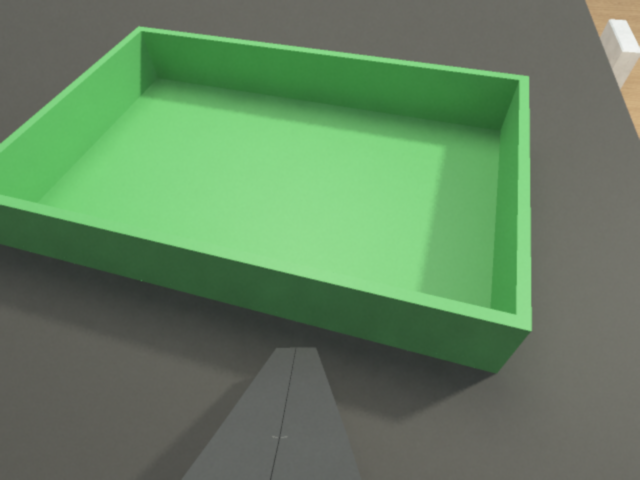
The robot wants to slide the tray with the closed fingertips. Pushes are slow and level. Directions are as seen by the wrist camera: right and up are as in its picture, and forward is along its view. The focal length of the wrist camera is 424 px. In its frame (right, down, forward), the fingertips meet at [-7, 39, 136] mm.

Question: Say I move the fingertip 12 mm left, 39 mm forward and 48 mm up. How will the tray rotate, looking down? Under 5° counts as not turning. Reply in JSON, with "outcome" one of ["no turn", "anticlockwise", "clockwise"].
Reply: {"outcome": "no turn"}

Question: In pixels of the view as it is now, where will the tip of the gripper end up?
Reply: [273, 217]
